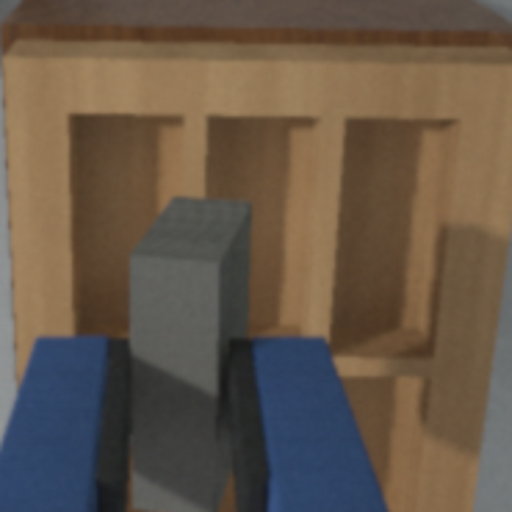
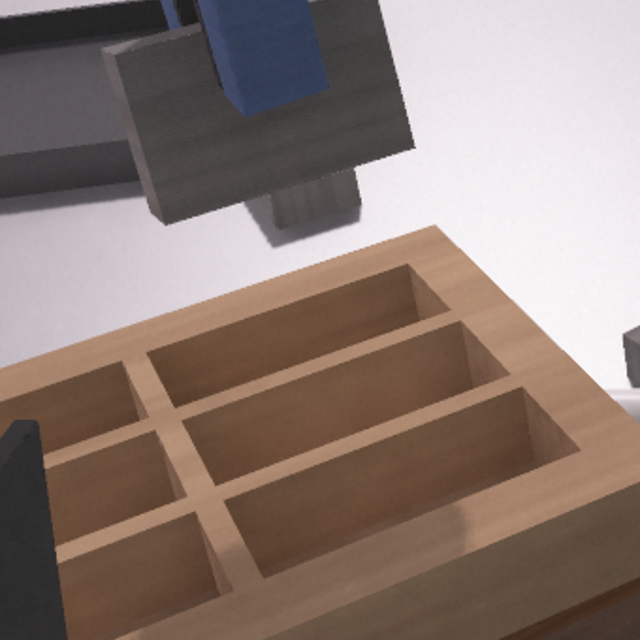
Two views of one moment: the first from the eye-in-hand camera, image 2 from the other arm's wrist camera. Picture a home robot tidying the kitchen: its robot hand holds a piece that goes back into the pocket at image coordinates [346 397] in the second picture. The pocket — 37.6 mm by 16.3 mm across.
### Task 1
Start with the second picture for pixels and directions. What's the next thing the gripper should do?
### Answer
Tilt the piece's rear end 2 degrees right and 12 degrees to the near side, pivoting on its leading end. Shift the piece 0.007 m to the near side. Then push it straight in.
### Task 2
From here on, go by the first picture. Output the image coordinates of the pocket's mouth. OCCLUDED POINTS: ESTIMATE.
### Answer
(258, 241)
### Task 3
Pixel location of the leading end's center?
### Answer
(210, 316)
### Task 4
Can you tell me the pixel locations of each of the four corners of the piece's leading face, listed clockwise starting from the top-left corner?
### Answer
(173, 195), (251, 201), (245, 429), (173, 421)
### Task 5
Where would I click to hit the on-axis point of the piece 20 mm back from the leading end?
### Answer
(174, 392)
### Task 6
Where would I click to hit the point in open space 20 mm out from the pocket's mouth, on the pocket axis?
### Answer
(268, 296)
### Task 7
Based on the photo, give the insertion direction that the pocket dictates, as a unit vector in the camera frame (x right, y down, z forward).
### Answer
[0.01, -0.37, 0.93]
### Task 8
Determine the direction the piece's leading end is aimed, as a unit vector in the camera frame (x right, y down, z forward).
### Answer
[0.23, -0.36, 0.91]
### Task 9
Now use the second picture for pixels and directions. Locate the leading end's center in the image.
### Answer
(284, 180)
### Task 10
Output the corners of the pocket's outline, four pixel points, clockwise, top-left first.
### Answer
(181, 420), (460, 320), (511, 374), (215, 486)
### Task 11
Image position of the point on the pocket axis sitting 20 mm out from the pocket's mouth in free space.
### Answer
(314, 256)
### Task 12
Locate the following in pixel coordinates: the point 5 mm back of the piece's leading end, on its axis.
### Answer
(273, 140)
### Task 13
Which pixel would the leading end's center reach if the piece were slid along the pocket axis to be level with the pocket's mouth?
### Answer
(328, 370)
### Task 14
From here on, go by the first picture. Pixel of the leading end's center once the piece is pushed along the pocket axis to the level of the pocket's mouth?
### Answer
(207, 239)
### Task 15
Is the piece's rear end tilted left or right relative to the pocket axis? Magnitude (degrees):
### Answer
Left, 12 degrees
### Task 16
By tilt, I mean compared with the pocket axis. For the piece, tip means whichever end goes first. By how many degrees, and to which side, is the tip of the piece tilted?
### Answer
12° to the right
